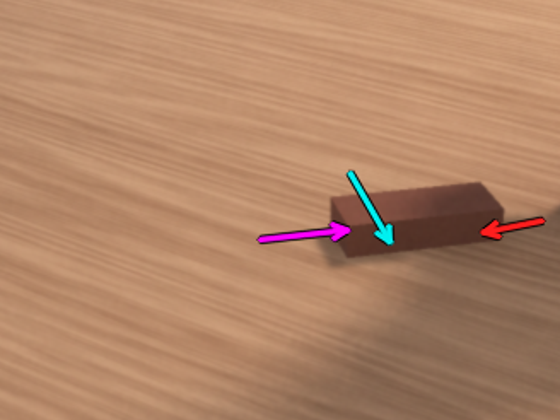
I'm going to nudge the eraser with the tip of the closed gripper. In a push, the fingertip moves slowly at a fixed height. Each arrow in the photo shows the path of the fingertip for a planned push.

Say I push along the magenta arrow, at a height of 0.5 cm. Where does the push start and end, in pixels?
From (260, 239) to (346, 230)

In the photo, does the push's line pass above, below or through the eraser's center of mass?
Through it

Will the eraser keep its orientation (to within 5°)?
Yes.
